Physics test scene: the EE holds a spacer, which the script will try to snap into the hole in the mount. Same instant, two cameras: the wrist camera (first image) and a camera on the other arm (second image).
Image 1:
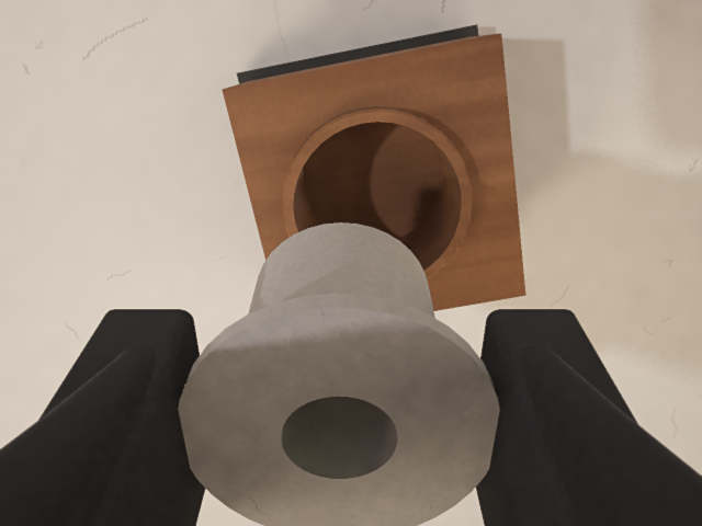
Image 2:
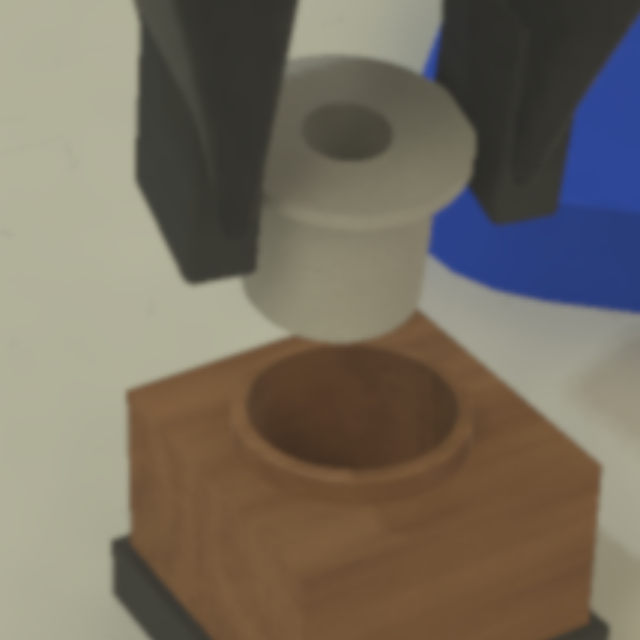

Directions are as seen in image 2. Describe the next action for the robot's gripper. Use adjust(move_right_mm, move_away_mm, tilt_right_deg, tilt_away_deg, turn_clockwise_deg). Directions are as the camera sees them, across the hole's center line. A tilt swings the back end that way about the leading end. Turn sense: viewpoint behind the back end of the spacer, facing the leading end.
adjust(2.9, 7.4, -4, 9, 0)
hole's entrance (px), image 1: [377, 207]
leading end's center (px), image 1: [342, 300]
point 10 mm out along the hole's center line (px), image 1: [380, 225]
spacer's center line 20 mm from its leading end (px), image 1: [339, 417]
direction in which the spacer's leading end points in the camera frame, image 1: [0.00, -0.50, 0.87]
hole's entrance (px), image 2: [351, 405]
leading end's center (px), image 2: [331, 278]
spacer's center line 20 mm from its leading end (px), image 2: [345, 150]
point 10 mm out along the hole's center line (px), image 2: [353, 340]
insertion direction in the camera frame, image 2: [0.01, 0.88, 0.48]
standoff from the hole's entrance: 23.8 mm
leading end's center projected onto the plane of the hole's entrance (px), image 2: [328, 439]
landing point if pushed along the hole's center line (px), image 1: [343, 241]

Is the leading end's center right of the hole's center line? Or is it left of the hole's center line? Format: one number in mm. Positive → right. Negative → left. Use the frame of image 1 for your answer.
-5.9

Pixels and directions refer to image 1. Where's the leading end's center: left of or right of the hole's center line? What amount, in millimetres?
left, 5.9 mm

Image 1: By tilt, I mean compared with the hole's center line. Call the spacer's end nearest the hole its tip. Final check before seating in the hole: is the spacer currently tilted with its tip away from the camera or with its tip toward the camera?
It is tilted with its tip 10° toward the camera.

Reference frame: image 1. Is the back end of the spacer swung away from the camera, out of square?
Yes
